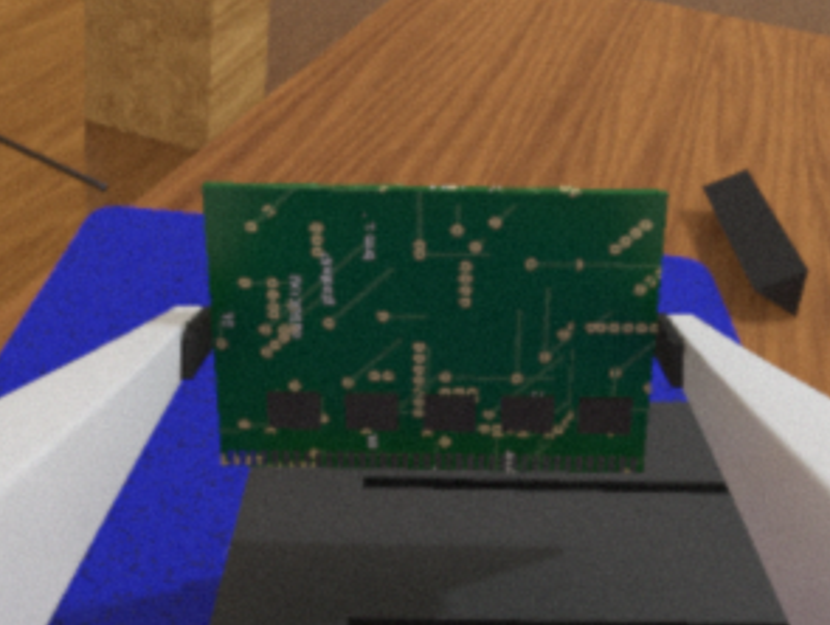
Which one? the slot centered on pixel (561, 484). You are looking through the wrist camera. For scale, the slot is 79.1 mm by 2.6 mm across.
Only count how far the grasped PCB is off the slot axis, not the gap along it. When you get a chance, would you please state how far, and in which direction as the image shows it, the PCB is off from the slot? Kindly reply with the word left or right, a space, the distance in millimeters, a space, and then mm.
left 25 mm
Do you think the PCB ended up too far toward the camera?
Yes
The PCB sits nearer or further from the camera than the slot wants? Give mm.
Nearer, 11 mm.
